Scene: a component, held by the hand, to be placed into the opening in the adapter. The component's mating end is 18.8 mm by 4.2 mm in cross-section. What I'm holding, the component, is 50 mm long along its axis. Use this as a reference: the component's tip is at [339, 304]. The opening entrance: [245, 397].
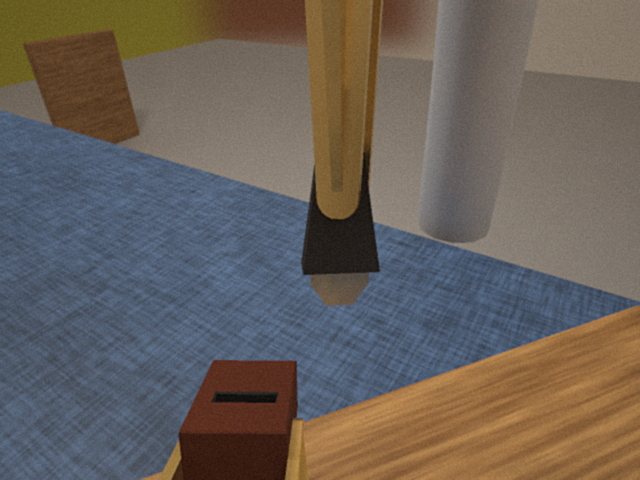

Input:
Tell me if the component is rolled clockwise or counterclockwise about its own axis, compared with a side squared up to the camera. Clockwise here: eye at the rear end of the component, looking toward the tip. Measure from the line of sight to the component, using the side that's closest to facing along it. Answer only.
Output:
Counterclockwise

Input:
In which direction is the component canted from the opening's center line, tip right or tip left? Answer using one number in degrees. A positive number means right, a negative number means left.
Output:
0

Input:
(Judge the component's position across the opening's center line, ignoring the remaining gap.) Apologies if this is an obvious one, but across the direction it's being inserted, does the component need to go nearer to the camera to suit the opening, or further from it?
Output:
nearer

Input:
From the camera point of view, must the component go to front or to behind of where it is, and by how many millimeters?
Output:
To front, 13.7 mm

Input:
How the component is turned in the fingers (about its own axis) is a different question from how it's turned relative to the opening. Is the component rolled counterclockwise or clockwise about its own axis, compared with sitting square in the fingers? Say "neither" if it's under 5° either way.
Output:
Counterclockwise

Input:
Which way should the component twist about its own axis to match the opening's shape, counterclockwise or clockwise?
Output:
Clockwise

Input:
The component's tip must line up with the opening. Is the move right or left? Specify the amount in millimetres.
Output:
Left, 30.9 mm
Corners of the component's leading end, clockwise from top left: [325, 303], [351, 302], [352, 304], [326, 305]
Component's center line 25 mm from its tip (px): [339, 230]
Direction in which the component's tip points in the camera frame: [0.01, 0.96, 0.26]
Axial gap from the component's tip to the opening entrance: 24.2 mm
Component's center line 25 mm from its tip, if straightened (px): [339, 231]
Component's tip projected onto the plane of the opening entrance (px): [338, 368]
